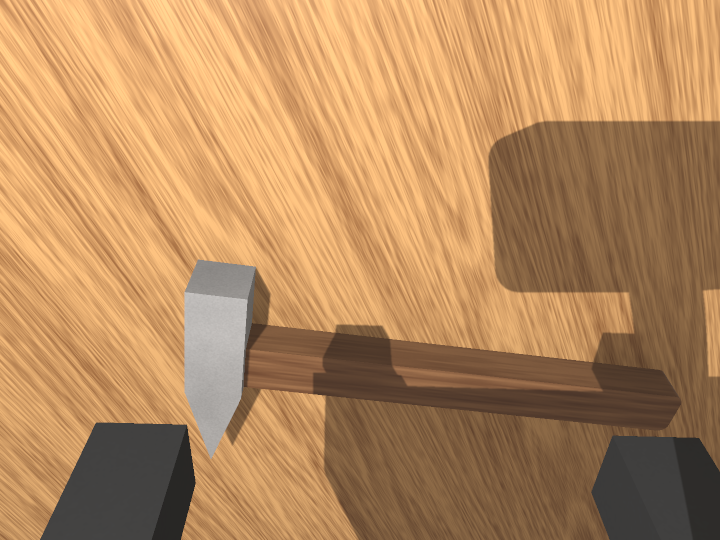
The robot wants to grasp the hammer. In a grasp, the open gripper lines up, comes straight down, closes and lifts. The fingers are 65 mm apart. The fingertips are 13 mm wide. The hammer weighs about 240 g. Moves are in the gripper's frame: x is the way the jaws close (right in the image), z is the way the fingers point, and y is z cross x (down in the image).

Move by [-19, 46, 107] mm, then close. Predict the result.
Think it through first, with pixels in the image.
Open fingertips: [219, 297] and [408, 303]
Their height above the table: 15 mm
Way in: a finger hits the hammer at [214, 295].
Answer: A finger hits the hammer on the way in.
